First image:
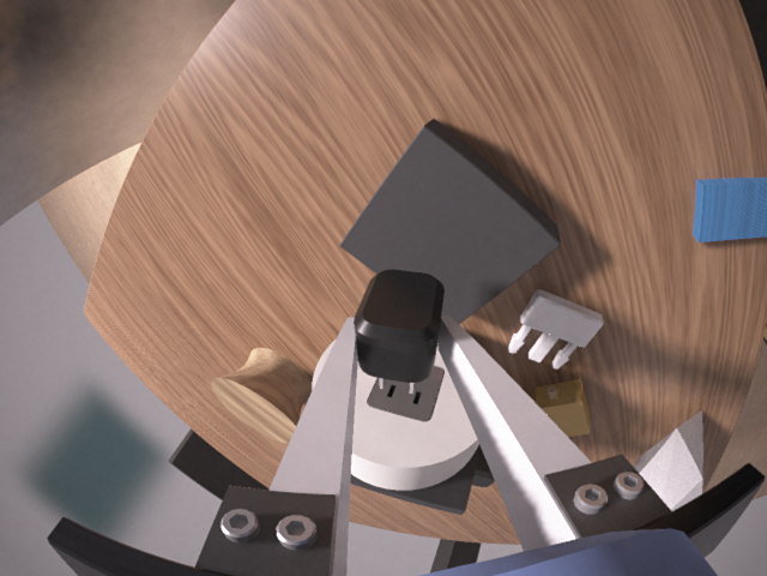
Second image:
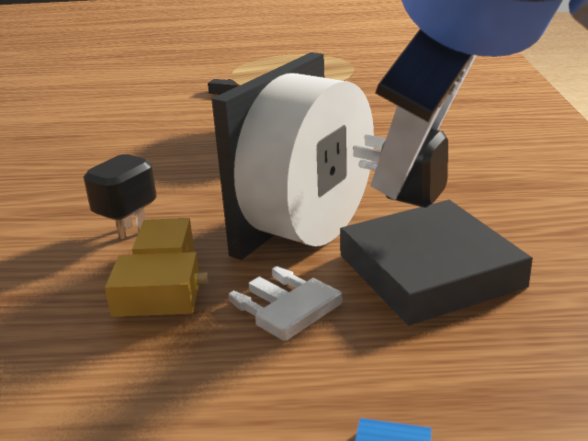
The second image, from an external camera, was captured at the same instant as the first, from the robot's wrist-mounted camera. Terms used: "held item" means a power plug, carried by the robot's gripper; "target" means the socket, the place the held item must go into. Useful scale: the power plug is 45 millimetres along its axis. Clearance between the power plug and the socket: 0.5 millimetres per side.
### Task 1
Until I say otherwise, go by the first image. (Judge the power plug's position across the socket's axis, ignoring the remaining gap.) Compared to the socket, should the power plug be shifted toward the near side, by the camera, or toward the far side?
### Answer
Toward the far side, 6.1 mm.
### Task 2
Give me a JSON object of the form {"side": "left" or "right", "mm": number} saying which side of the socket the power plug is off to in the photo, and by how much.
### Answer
{"side": "left", "mm": 3.7}
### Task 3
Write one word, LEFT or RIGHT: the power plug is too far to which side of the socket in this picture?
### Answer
LEFT
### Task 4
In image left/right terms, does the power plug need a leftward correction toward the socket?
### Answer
No
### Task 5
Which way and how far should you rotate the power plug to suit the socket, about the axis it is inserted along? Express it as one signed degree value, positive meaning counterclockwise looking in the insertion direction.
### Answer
-7°
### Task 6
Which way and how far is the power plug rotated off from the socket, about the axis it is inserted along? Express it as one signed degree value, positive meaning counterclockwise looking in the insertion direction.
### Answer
+7°
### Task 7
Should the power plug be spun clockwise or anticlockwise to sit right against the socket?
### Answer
clockwise
